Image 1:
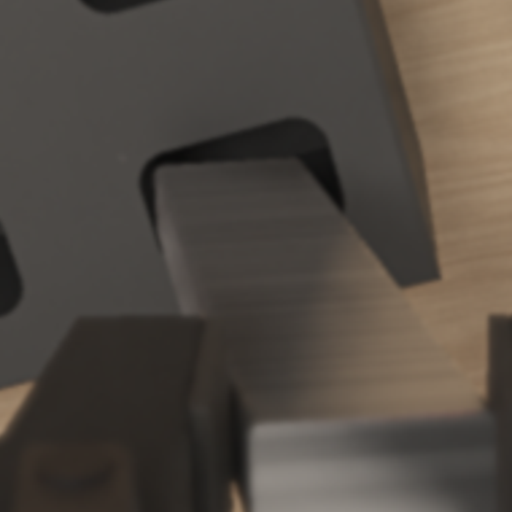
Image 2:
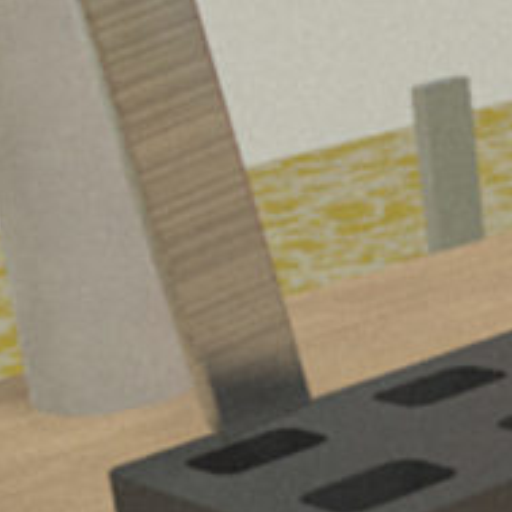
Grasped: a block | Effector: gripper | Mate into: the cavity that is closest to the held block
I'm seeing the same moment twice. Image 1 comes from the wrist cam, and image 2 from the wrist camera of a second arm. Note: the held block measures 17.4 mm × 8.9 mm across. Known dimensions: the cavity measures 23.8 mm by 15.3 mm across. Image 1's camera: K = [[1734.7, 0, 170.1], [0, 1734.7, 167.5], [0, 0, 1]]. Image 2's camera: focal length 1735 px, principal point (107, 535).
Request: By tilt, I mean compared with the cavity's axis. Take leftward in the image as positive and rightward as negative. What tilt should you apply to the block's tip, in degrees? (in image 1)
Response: -9°
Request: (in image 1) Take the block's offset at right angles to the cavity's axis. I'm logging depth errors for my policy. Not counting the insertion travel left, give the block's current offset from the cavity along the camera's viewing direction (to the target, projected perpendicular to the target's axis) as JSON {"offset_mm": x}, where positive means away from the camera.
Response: {"offset_mm": -1.3}
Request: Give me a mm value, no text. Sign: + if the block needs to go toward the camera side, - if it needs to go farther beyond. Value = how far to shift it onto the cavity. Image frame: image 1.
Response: -1.3
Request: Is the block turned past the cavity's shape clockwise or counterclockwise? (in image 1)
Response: clockwise
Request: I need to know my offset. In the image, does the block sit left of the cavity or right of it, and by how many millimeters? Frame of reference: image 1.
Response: Left of it, 1.2 mm
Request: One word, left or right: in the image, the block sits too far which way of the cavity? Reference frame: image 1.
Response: left
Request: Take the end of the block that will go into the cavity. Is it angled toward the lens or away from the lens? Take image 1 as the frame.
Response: Away from the lens
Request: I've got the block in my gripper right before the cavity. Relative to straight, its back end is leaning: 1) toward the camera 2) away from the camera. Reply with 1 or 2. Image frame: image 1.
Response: 1
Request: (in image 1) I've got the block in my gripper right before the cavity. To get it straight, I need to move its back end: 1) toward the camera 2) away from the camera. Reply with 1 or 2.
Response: 2
